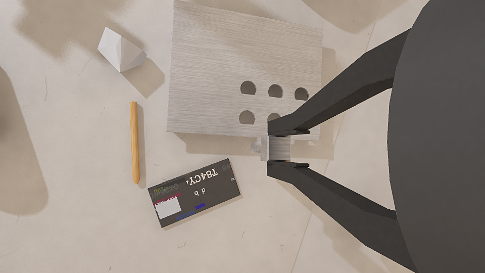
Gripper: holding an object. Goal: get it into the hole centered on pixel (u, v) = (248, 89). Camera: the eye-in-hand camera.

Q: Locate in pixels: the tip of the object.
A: (257, 148)

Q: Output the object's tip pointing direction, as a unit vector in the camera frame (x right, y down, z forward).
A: [-0.30, 0.04, 0.95]

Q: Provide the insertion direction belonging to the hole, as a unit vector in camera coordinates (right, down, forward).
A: [-0.30, 0.04, 0.95]

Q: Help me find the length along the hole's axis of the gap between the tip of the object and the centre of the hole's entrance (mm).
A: 6.3

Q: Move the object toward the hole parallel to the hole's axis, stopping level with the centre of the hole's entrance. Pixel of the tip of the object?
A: (254, 148)

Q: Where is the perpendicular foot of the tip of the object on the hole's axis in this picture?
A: (251, 87)

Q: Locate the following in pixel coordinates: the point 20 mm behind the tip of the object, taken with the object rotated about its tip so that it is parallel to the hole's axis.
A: (268, 148)

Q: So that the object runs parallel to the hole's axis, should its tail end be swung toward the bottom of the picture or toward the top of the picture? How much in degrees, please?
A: 0°

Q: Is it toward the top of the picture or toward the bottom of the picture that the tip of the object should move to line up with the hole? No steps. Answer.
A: up

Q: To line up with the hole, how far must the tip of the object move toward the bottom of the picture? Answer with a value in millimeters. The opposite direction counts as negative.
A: -43.1
